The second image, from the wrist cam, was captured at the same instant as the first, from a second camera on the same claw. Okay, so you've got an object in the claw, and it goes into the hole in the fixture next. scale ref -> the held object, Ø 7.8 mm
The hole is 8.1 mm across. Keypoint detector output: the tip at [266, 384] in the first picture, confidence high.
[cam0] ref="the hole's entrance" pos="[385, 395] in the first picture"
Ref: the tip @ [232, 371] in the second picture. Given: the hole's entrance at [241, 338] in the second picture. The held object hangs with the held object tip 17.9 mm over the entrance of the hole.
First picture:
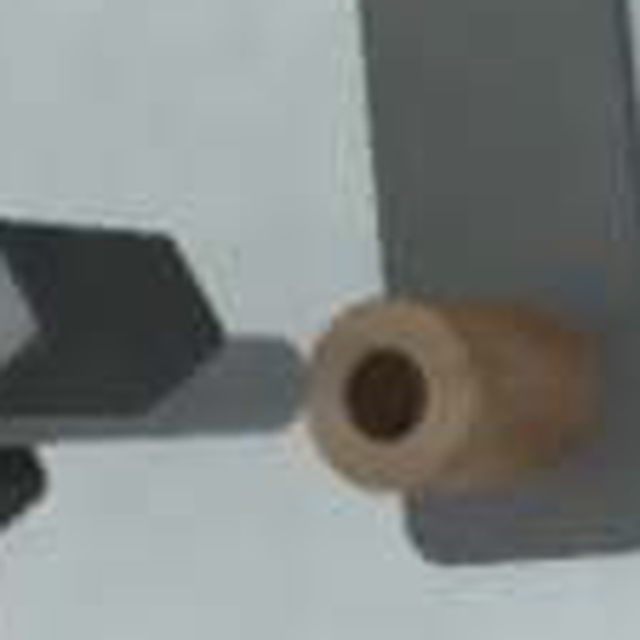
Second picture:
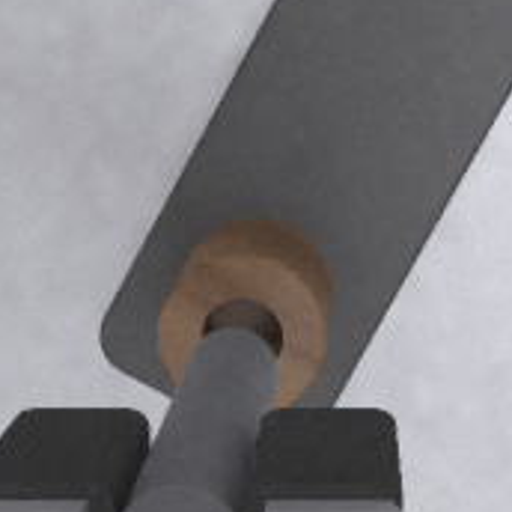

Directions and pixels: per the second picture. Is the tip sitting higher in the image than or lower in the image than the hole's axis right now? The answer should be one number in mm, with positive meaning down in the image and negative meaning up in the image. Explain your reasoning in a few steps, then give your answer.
Tip at [232, 371], hole at [241, 338]
Gap along the axis ≈ 17.9 mm
Pushed straight in, it lands at [245, 328]
Its miss has a component of 10.5 px up in the image
Scale that way ≈ 10.05 px/mm
Offset = 10.5 / 10.05 = 1.0 mm
Final answer: -1.0
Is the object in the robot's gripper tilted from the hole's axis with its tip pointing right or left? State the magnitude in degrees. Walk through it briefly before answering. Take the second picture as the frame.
Tip at [232, 371]
30 mm back along its center line: [201, 474]
If it were straight, that would be at [202, 474]
The difference has a component of 1.0 px left
At about 14.4 px/mm, that's 1.0 / 14.4 = 0.1 mm
Its rear end leans asin(0.1 / 30) = 0° that way
Final answer: 0 deg
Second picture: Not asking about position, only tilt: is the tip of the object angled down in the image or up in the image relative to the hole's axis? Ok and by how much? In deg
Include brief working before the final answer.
Tip at [232, 371]
30 mm back along its center line: [201, 474]
If it were straight, that would be at [202, 474]
The difference has a component of 0.0 px down in the image
At about 13.91 px/mm, that's 0.0 / 13.91 = 0.0 mm
Its rear end leans asin(0.0 / 30) = 0° that way
Final answer: 0 deg
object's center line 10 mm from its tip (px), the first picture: [193, 385]
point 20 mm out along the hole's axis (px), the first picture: [255, 398]
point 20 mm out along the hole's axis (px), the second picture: [226, 389]
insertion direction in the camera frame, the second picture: [0.00, -0.15, 0.99]
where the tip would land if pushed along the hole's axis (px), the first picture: [382, 382]
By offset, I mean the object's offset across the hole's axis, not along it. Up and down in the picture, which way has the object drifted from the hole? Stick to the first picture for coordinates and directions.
Up
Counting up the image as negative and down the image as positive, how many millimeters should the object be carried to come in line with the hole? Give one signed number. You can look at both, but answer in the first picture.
+1.1 mm
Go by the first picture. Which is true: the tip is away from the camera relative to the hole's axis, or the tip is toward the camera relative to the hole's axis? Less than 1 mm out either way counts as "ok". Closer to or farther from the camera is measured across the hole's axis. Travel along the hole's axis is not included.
ok
